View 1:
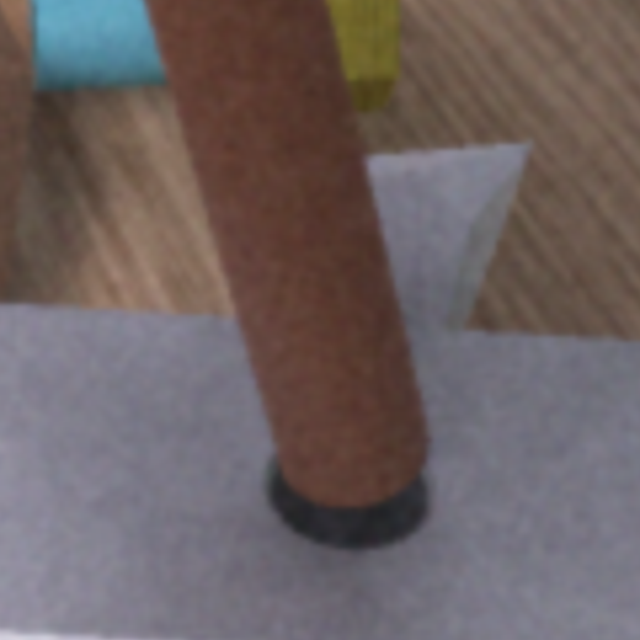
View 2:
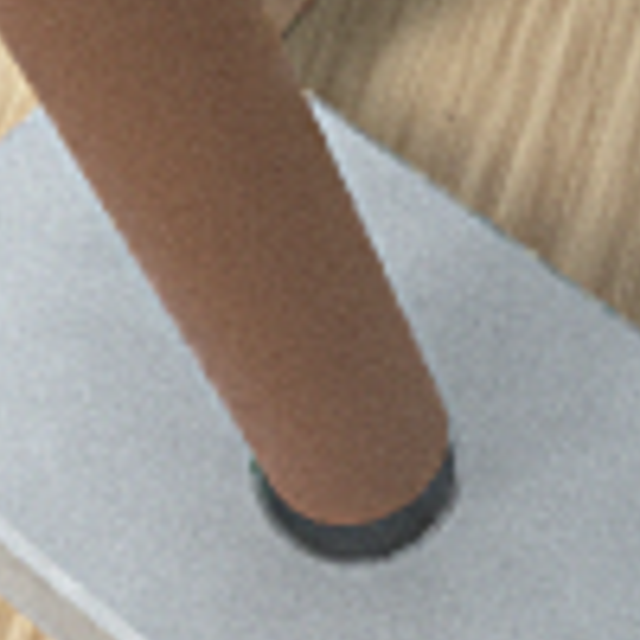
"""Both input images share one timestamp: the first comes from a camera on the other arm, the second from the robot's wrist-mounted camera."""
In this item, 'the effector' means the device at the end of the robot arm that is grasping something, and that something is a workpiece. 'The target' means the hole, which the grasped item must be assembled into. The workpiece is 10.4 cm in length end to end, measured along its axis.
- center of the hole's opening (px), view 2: [357, 464]
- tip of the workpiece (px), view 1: [354, 448]
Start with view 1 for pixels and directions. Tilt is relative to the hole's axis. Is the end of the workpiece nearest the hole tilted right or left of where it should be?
right
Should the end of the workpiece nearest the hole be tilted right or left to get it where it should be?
left
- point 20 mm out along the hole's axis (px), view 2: [352, 379]
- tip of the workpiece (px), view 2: [356, 438]
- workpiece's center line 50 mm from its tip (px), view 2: [188, 120]
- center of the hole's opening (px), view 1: [350, 485]
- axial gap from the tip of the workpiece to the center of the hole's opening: 6 mm
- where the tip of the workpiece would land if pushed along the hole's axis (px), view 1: [350, 485]
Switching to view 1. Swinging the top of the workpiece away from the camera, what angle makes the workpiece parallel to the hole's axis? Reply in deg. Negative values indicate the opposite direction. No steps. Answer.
+5
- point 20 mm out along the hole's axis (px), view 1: [365, 363]
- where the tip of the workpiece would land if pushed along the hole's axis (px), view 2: [358, 464]
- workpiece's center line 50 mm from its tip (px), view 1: [271, 135]
